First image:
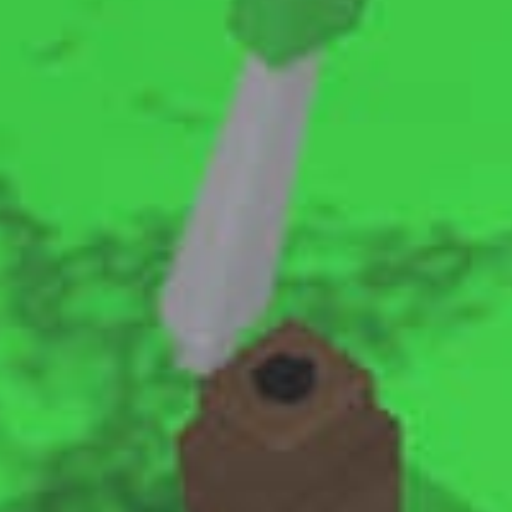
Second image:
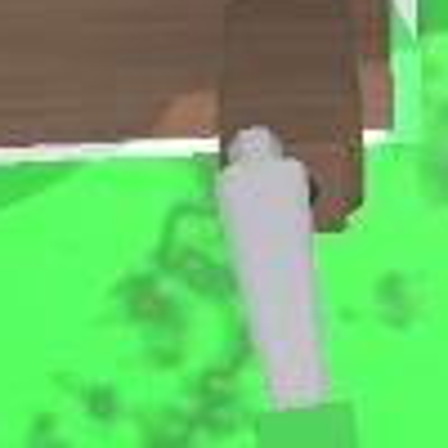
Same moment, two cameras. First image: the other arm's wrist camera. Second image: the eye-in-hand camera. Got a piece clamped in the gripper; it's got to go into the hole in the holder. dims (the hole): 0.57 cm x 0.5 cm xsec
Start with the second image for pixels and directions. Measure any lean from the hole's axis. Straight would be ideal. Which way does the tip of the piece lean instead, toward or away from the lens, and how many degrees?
Toward the lens, 13°
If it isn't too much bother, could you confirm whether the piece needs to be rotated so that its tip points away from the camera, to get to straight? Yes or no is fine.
Yes
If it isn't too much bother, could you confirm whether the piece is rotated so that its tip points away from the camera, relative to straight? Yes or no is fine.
No
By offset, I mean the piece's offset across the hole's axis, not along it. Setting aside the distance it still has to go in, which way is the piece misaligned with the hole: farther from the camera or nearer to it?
Nearer
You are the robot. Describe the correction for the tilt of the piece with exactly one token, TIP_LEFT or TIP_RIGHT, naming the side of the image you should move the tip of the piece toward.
TIP_RIGHT
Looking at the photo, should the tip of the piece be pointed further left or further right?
It should be pointed further right.
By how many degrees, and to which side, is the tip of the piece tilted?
7° to the left
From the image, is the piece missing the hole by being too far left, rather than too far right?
Yes
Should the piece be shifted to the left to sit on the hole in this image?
No
